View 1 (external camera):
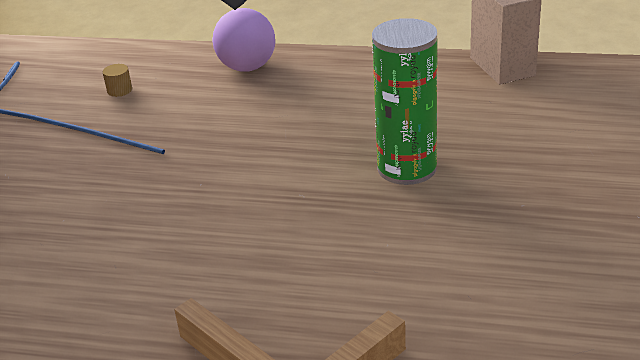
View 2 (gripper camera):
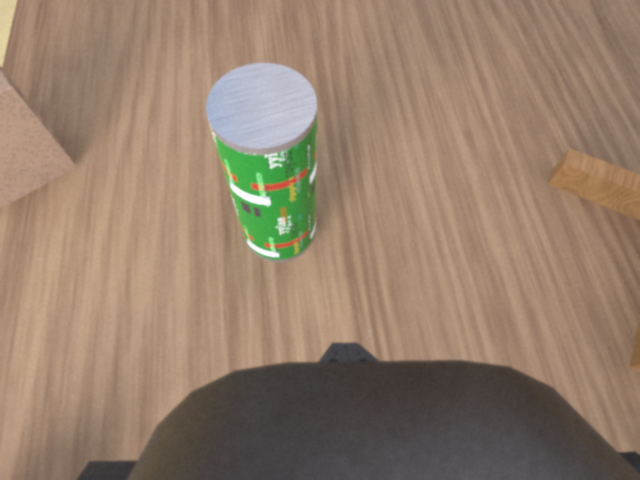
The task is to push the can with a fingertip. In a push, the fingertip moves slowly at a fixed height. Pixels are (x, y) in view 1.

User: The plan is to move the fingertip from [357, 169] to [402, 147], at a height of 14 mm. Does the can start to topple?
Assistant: No
